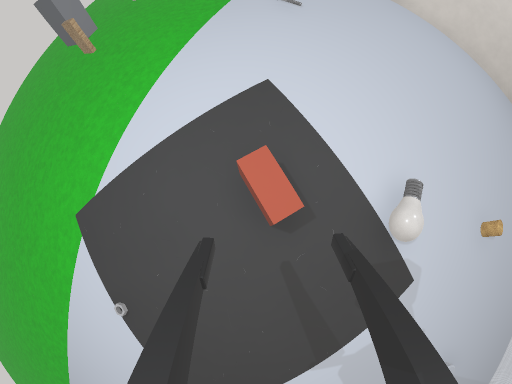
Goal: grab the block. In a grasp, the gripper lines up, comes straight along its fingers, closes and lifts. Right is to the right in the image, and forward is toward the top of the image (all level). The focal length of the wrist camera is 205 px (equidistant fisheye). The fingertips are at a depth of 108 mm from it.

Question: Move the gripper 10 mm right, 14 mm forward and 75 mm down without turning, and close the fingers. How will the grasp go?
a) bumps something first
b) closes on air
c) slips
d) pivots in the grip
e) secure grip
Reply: c

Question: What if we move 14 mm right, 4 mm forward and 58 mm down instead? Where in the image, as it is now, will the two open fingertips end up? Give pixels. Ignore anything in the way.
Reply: [245, 235] and [322, 232]

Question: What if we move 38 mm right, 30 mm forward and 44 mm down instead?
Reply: [275, 202] and [352, 199]

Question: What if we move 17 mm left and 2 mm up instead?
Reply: [184, 242] and [303, 241]

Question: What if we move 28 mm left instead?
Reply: [167, 241] and [282, 241]
